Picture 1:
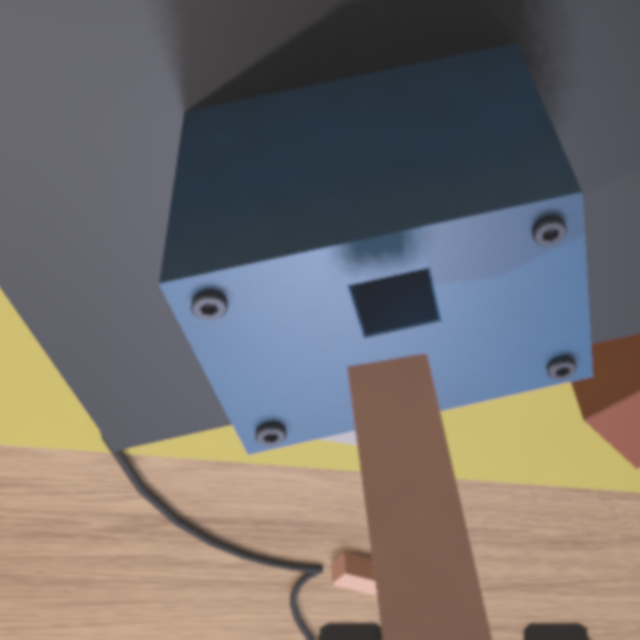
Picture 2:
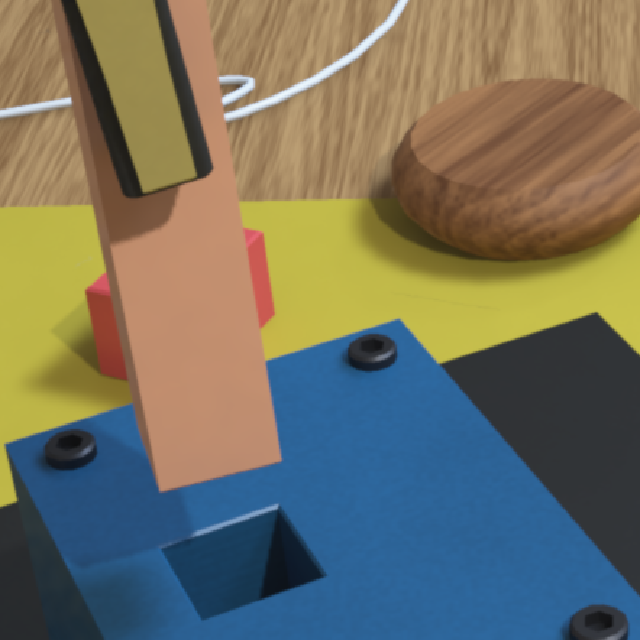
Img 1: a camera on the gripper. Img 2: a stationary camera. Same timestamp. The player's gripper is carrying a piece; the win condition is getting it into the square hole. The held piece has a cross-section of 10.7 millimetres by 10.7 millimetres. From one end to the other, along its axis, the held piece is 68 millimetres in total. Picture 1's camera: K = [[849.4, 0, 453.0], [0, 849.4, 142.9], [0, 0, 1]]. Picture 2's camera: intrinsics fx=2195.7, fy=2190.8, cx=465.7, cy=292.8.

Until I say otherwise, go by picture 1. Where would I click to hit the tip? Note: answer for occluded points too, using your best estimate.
[389, 383]

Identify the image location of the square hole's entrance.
[396, 303]

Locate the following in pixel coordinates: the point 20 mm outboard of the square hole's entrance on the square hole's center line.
[412, 415]

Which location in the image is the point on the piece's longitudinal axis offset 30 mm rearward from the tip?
[428, 606]

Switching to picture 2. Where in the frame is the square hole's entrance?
[240, 560]

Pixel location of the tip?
[209, 447]

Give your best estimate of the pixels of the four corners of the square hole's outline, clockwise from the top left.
[159, 546], [277, 506], [323, 575], [201, 618]

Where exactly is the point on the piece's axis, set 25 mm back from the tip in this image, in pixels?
[163, 197]

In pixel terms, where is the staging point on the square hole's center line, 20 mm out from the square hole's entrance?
[211, 384]

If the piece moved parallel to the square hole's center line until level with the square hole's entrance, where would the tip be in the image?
[231, 581]

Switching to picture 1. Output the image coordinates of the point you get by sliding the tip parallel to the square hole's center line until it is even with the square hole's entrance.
[378, 299]

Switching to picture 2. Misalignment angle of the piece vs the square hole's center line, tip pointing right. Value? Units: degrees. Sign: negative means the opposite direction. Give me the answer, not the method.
0.7

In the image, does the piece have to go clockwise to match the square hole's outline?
No.

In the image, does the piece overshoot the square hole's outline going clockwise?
Yes.

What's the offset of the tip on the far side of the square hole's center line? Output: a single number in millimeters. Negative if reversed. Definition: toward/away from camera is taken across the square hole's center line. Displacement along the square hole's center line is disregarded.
-2.8

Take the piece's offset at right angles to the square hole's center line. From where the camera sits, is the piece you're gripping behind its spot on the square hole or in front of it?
In front

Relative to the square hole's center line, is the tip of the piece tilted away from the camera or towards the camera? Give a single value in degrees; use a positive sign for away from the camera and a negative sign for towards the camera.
-2.1

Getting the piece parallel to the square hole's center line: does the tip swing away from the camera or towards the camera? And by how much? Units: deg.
away, 2.1 degrees
